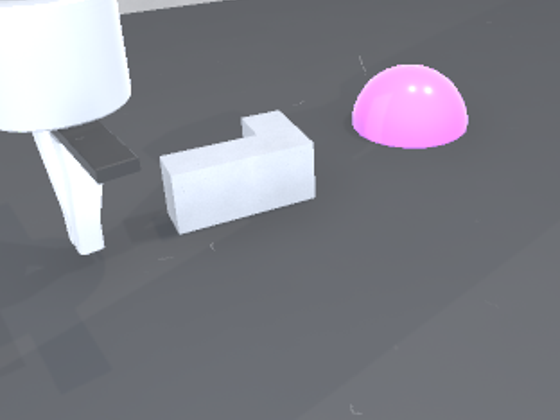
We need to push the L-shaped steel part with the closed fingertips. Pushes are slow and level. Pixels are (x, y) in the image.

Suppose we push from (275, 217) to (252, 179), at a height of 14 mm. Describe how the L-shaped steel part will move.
It slides along with almost no turn.
